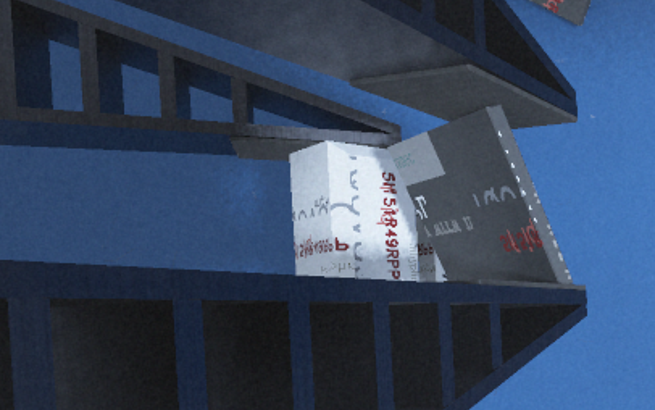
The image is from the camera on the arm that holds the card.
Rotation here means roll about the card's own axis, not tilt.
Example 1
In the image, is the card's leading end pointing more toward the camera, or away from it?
Away
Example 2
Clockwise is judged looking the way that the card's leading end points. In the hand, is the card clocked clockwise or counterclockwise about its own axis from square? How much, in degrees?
Counterclockwise, 23 degrees
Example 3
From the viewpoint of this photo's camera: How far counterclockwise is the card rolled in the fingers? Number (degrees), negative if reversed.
23
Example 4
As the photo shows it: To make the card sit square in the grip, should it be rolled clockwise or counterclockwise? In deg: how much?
Clockwise, 23 degrees
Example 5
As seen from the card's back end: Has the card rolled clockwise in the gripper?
No
